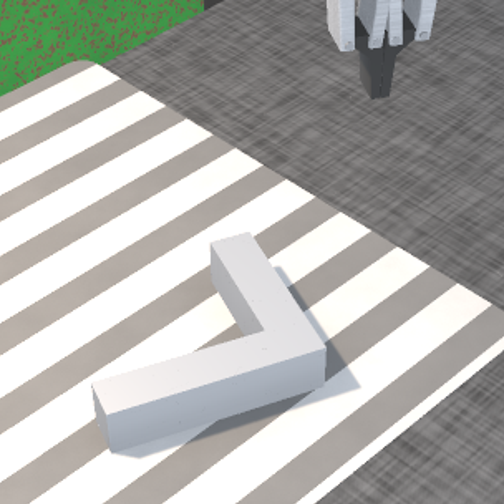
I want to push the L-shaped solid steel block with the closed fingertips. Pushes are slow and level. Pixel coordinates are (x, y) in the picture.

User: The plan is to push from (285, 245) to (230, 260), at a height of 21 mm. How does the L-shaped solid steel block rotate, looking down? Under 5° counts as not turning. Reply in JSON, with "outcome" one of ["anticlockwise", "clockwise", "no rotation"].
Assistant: {"outcome": "anticlockwise"}
